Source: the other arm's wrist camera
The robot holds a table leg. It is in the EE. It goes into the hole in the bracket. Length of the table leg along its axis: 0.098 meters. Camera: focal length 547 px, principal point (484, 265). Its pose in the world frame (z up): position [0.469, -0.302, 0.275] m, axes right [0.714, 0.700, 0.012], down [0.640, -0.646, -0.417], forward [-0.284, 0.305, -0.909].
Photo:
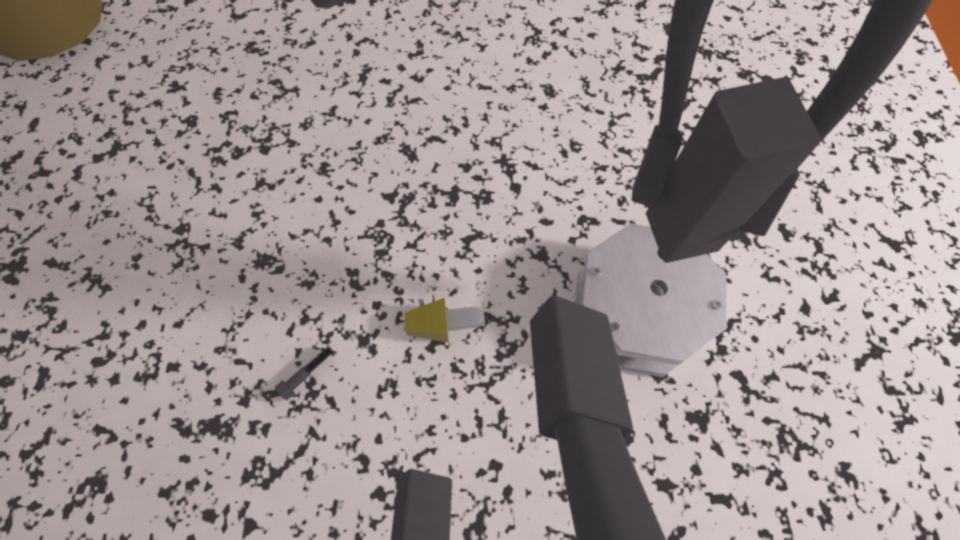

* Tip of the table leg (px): (665, 253)
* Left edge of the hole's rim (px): (650, 287)
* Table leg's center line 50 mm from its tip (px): (704, 199)
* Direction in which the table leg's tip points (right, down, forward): [0.03, 0.36, 0.93]
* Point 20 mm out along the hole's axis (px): (672, 270)
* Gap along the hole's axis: 28.2 mm
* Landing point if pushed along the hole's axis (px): (647, 278)
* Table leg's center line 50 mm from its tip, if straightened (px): (709, 191)
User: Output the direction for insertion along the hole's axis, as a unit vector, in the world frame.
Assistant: [0.00, 0.00, -1.00]
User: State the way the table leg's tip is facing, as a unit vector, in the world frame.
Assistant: [-0.01, 0.08, -1.00]
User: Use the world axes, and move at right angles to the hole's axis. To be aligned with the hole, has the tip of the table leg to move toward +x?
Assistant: Yes
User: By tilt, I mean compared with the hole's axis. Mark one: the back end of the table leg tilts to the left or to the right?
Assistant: left
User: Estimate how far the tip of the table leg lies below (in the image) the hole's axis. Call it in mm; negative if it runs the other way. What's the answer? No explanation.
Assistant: -4.9
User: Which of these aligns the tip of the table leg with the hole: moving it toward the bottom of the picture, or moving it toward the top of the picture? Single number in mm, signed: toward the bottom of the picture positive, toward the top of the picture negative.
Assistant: 4.9
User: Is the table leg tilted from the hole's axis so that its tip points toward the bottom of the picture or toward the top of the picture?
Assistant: Up
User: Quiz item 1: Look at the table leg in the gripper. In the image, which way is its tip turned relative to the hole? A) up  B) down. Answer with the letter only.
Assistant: A
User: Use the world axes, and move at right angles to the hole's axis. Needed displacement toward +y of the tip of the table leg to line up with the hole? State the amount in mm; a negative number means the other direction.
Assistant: -0.1
